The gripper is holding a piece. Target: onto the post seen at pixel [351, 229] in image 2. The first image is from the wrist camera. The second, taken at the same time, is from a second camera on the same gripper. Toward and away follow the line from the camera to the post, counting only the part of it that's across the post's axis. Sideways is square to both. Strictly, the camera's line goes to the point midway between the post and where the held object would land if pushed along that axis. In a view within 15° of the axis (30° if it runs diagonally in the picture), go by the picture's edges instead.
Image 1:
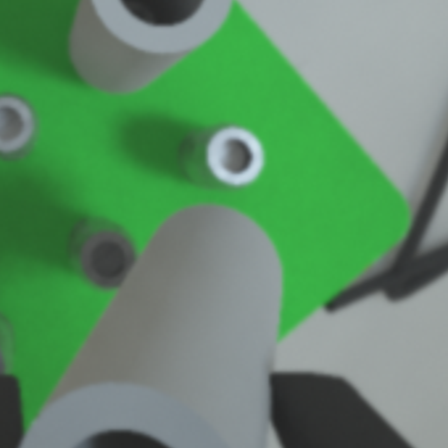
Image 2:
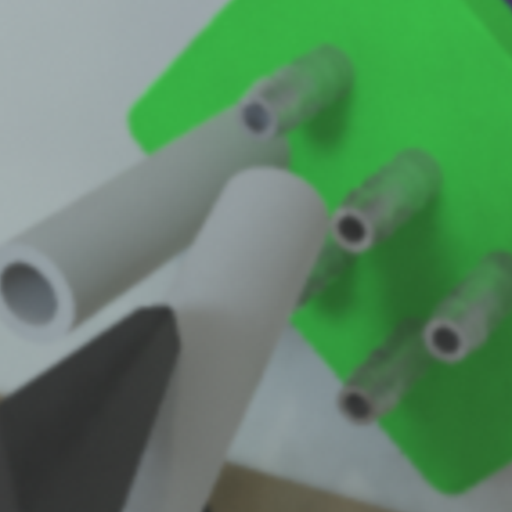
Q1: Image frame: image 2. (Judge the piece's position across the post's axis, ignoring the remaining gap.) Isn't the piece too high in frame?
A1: Yes
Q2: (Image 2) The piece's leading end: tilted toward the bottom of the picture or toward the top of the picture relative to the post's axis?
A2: up
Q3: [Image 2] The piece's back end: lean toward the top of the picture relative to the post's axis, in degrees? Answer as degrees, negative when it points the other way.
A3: -17
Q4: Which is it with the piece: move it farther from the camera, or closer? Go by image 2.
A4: Move it farther from the camera, 5.4 mm.
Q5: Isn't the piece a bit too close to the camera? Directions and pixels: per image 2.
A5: Yes
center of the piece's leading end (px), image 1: (212, 272)
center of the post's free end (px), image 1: (108, 259)
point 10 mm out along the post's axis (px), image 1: (114, 266)
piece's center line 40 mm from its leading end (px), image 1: (161, 420)
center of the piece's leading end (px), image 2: (276, 211)
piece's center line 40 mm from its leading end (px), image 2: (156, 446)
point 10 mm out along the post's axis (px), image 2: (315, 259)
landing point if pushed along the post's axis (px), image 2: (340, 163)
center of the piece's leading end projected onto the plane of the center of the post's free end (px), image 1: (189, 259)
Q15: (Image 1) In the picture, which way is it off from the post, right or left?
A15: right
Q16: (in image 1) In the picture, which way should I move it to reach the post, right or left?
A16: left
